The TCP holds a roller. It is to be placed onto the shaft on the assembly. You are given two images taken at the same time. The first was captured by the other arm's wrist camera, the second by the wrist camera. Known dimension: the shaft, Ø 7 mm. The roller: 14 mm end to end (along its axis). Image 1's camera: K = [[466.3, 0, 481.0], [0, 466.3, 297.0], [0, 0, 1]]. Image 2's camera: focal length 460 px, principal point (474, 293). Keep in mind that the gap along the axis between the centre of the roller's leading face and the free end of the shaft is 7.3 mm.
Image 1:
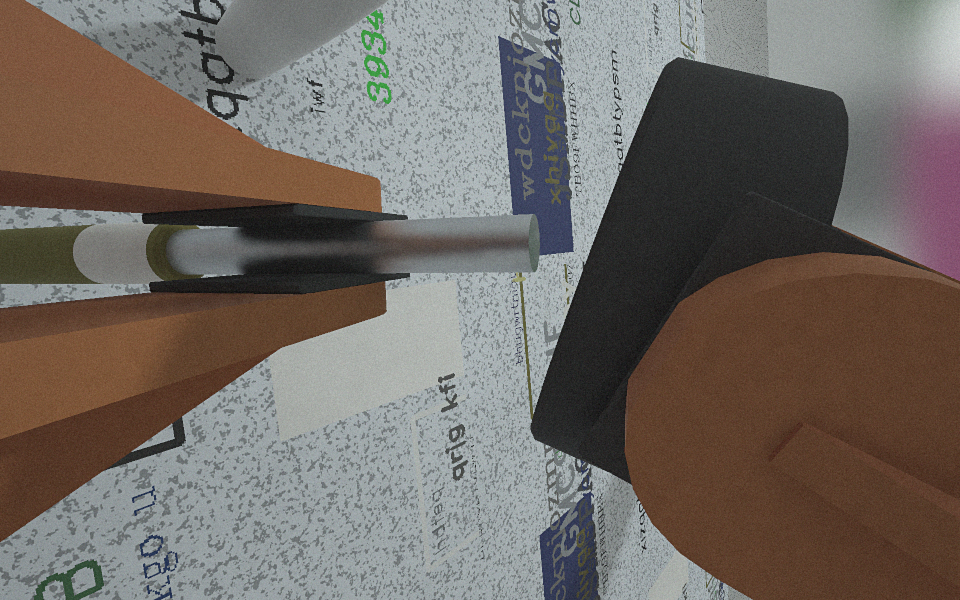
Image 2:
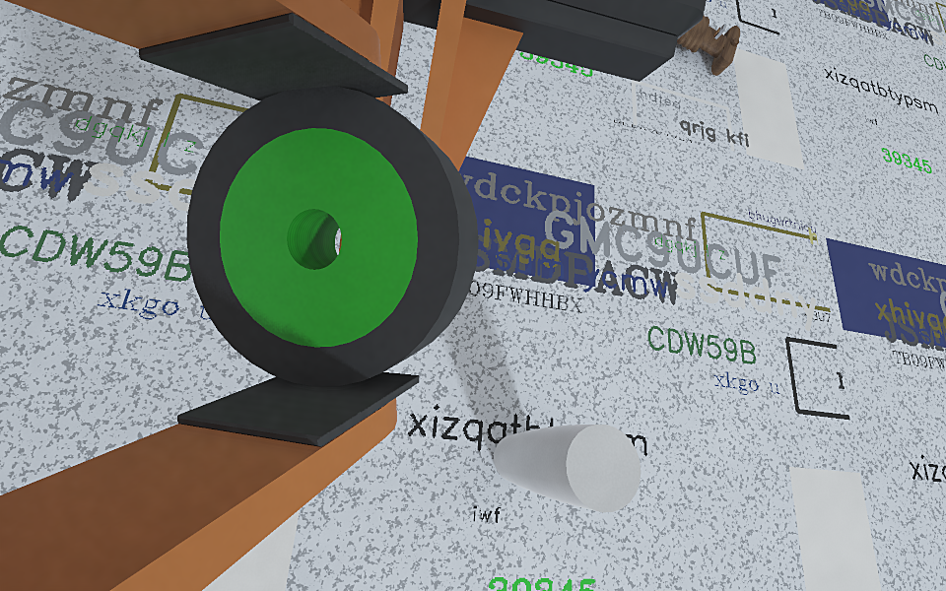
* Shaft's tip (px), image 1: (534, 243)
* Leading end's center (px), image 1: (596, 259)
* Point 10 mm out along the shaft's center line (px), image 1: (620, 241)
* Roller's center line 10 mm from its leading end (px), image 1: (682, 288)
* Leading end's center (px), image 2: (357, 243)
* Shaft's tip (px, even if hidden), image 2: (373, 243)
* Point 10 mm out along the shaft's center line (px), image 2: (368, 243)
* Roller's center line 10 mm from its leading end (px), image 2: (328, 240)
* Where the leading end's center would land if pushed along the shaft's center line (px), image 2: (362, 242)
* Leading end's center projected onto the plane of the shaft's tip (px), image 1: (535, 260)

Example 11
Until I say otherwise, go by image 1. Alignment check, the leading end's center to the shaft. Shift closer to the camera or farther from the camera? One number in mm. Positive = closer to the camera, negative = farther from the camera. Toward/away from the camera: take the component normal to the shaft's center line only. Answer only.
0.3

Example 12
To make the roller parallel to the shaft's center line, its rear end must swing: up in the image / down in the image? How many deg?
20° up

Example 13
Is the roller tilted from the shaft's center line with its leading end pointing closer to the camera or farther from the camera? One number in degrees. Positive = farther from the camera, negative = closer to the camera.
-1

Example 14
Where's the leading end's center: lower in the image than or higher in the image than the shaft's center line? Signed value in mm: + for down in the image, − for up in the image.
2.1

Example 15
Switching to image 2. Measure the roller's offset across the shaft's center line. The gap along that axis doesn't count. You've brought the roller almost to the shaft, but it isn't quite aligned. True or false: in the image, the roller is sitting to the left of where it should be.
True
